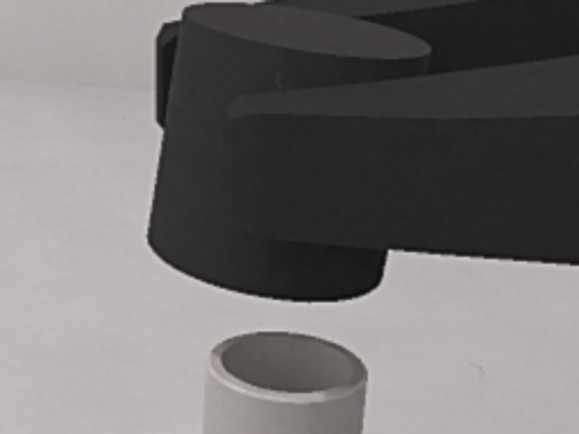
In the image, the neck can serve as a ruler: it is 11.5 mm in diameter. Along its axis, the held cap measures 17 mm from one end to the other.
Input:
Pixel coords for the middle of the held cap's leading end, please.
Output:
[262, 258]
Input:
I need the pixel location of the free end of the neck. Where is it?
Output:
[286, 363]
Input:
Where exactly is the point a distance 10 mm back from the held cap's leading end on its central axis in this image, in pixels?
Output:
[286, 127]
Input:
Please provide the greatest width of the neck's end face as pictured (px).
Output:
162
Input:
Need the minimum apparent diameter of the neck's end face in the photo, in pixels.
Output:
68
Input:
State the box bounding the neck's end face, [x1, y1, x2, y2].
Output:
[206, 330, 367, 399]
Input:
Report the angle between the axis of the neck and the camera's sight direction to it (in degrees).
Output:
65
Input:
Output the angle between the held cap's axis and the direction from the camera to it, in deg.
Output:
72
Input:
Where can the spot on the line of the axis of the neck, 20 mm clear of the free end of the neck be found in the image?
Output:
[305, 96]
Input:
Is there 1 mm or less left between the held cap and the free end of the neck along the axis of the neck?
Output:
no
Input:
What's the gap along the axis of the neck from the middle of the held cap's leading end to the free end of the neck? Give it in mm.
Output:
6.6 mm
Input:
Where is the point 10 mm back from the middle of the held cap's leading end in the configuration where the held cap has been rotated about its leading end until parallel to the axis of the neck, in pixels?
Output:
[271, 127]
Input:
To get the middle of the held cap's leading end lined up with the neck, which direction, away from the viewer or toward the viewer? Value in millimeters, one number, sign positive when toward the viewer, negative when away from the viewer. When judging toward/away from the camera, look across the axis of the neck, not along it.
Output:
3.6
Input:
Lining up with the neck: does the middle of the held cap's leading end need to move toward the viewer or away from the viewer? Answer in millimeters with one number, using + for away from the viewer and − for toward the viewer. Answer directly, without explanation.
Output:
-3.6
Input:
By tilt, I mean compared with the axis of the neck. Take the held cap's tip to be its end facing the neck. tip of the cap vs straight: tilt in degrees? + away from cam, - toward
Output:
-3°
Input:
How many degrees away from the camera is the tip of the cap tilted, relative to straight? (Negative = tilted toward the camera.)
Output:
-3°
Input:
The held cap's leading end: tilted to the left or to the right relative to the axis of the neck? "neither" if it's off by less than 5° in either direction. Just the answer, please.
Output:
left
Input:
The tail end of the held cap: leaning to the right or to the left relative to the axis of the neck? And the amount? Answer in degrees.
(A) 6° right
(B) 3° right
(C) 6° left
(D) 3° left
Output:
A
